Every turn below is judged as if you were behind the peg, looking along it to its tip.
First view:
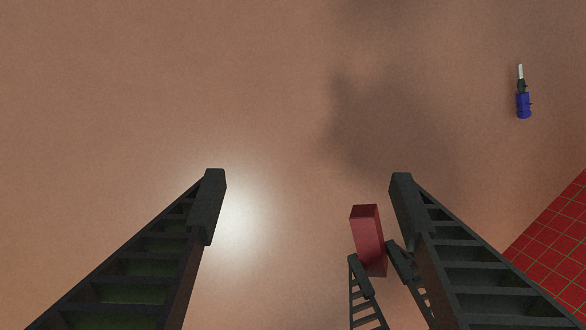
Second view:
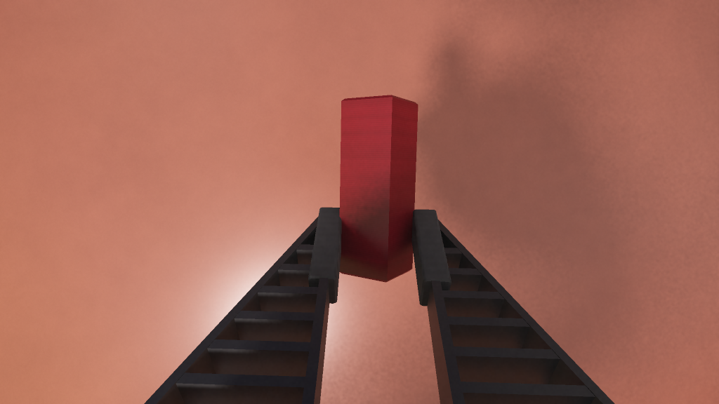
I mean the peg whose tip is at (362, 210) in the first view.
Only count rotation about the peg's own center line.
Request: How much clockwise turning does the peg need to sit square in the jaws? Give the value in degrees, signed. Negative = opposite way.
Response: 32
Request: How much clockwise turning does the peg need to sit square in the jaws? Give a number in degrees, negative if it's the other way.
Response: 32
